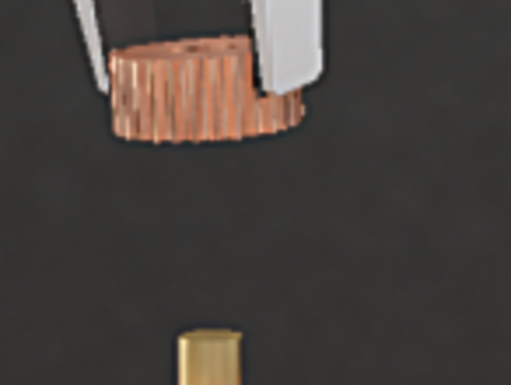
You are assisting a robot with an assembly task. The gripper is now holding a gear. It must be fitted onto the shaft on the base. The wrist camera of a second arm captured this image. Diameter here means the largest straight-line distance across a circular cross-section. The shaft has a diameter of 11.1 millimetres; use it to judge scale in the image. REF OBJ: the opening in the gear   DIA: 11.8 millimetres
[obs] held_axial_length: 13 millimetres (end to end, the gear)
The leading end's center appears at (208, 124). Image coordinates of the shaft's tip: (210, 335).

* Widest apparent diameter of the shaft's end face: 61 px
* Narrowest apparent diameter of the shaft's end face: 11 px
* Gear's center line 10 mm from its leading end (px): (204, 66)
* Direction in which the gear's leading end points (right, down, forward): [0.07, 0.93, 0.35]
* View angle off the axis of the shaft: 80°
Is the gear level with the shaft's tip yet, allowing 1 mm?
No
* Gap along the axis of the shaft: 37 mm
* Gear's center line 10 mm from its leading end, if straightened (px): (207, 66)
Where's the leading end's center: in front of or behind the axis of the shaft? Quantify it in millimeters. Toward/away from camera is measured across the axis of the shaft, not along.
Unclear from this view: probably between 9 mm in front and 6 mm behind. I'd look again from closer, or from another side.
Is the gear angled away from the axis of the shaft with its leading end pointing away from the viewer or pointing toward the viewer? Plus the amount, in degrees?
Away, 6°
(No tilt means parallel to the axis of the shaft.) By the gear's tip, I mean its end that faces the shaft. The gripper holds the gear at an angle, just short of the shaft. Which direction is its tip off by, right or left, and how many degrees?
Right, 3 degrees
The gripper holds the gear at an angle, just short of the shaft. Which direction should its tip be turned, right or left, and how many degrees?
Left, 3 degrees
